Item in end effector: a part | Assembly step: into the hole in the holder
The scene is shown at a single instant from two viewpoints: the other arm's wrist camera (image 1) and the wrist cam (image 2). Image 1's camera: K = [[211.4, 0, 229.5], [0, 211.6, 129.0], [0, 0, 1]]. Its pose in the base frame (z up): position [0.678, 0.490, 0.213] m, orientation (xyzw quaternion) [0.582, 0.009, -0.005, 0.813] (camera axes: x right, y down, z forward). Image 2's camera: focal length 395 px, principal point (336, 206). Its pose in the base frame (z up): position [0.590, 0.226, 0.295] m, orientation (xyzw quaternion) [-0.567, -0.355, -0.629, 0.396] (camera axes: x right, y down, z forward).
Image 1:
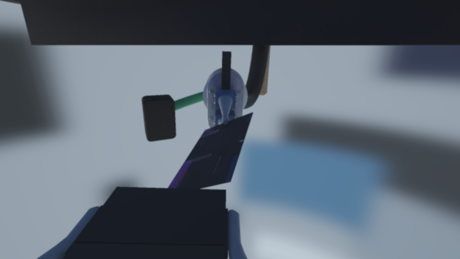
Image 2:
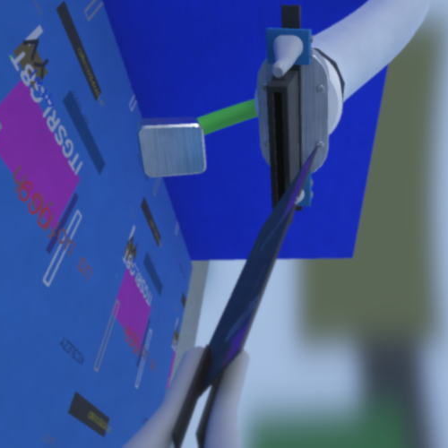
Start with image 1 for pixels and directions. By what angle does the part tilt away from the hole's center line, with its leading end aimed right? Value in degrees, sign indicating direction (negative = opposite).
-11
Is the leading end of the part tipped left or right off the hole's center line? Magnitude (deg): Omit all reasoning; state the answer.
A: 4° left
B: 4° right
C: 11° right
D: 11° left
D
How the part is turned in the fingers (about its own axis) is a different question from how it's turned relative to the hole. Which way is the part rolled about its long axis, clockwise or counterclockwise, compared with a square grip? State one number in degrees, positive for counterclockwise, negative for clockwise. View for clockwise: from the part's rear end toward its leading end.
-29
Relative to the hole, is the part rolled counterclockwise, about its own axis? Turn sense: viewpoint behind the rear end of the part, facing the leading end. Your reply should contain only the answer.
No
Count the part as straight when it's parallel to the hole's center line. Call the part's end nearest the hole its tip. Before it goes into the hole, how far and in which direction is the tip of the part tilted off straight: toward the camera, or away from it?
13° away from the camera
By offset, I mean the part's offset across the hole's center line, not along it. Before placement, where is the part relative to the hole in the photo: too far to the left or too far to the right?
It's too far to the right.
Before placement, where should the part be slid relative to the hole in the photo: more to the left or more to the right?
It should be slid more to the left.
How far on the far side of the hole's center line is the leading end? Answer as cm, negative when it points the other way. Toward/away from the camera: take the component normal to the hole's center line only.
0.05
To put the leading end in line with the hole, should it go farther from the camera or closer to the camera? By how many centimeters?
0.05 cm closer
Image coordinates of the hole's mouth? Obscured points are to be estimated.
(172, 193)
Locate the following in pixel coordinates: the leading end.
(193, 190)
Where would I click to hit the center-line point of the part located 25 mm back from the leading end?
(206, 163)
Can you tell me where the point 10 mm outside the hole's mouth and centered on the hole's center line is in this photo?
(176, 182)
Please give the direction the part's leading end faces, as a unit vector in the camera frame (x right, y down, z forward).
[-0.24, 0.52, -0.82]
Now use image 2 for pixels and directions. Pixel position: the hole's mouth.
(279, 160)
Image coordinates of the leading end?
(287, 190)
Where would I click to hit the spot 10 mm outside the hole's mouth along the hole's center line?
(276, 168)
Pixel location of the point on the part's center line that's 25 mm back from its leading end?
(270, 231)
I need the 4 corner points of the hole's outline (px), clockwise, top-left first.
(273, 92), (281, 92), (285, 219), (278, 219)
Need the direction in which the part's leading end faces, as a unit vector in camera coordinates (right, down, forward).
[0.15, -0.62, 0.77]
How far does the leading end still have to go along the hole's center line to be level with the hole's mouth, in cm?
0.78 cm
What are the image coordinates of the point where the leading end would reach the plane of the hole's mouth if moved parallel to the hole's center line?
(288, 183)
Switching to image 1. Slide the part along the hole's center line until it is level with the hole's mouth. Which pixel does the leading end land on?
(191, 198)
